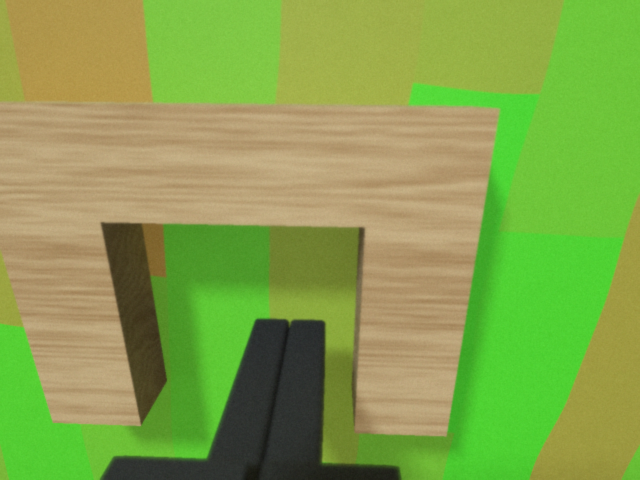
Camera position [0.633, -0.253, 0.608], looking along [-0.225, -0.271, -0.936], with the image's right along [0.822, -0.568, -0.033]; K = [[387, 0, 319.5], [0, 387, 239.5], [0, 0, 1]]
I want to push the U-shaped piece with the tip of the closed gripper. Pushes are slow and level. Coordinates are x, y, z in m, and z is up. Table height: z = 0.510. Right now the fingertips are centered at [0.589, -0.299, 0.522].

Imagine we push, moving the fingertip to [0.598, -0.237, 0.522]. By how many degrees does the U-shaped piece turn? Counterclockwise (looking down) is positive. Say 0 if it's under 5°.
0

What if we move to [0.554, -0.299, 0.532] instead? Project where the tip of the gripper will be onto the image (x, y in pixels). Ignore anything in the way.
[180, 431]

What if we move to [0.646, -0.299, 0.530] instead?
[505, 245]

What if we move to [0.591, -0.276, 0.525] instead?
[241, 285]
